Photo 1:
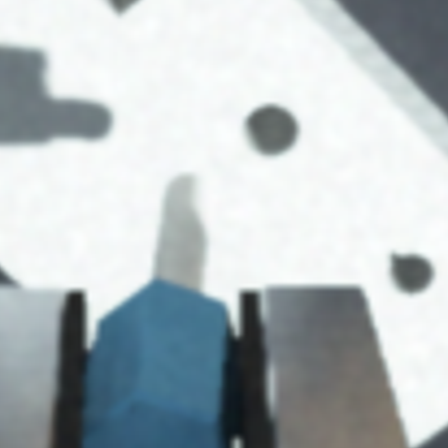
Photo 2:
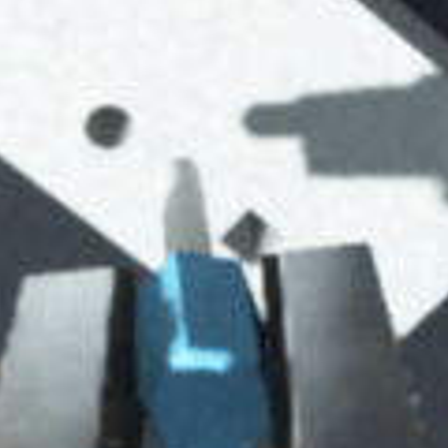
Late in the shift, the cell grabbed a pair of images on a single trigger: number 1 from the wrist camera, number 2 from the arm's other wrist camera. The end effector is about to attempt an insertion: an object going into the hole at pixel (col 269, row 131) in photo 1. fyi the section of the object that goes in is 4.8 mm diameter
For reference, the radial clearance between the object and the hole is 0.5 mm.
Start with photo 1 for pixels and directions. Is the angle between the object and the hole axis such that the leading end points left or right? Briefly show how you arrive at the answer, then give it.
Leading end at [189, 192]
30 mm back along its center line: [165, 372]
If it were straight, that would be at [194, 375]
The difference has a component of 28.5 px left
At about 12.81 px/mm, that's 28.5 / 12.81 = 2.2 mm
Its back end leans asin(2.2 / 30) = 4° that way, so its leading end points right
Answer: right
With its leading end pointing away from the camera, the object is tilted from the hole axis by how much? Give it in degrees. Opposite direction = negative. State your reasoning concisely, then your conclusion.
Leading end at [189, 192]
30 mm back along its center line: [165, 372]
If it were straight, that would be at [194, 375]
The difference has a component of 3.5 px towards the camera
At about 10.85 px/mm, that's 3.5 / 10.85 = 0.3 mm
Its back end leans asin(0.3 / 30) = 1° that way, so its leading end points away from the camera
Answer: 1
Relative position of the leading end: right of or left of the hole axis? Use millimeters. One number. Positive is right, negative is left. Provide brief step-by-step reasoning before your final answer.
Leading end at [189, 192], hole at [269, 131]
Gap along the axis ≈ 12.5 mm
Pushed straight in, it lands at [187, 130]
Its miss has a component of 82.3 px left
Scale that way ≈ 10.36 px/mm
Offset = 82.3 / 10.36 = 7.9 mm
Answer: -7.9
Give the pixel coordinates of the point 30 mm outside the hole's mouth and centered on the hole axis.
[287, 292]
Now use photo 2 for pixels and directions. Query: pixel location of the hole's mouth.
[109, 128]
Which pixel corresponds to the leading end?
[178, 173]
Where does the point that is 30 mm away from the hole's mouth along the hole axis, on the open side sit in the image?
[95, 268]
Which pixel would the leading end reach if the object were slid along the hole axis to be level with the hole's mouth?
[179, 120]
